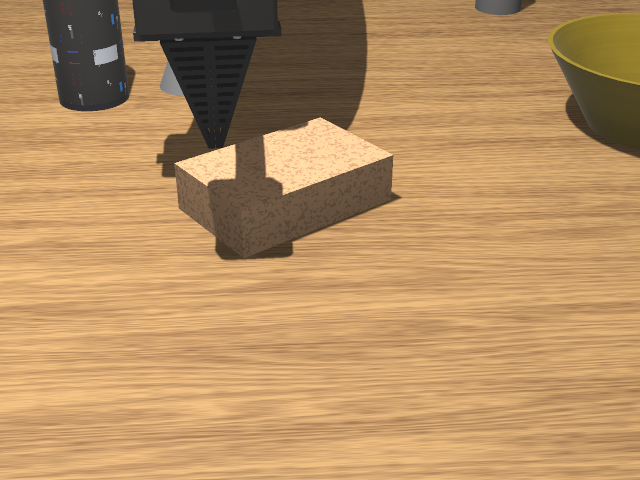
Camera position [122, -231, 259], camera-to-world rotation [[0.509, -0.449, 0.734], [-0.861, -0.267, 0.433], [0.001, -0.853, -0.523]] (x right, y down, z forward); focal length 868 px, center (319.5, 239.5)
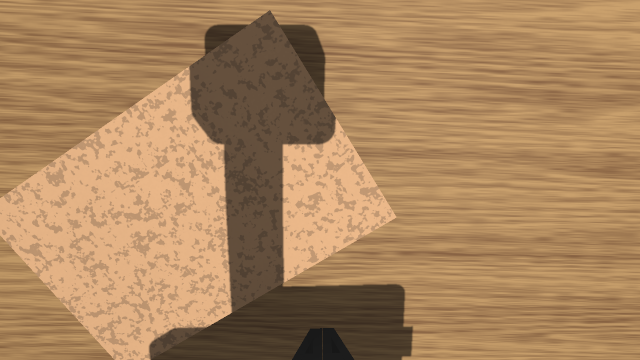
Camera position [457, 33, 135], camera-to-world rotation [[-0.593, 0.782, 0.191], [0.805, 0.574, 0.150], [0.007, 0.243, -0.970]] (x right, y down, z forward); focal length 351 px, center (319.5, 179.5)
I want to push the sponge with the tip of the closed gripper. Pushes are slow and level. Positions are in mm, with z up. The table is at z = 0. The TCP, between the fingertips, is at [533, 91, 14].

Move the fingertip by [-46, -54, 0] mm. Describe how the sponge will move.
It slides, and turns counterclockwise by about 30° (seen from above).

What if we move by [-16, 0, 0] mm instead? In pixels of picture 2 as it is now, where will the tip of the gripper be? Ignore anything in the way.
[347, 310]
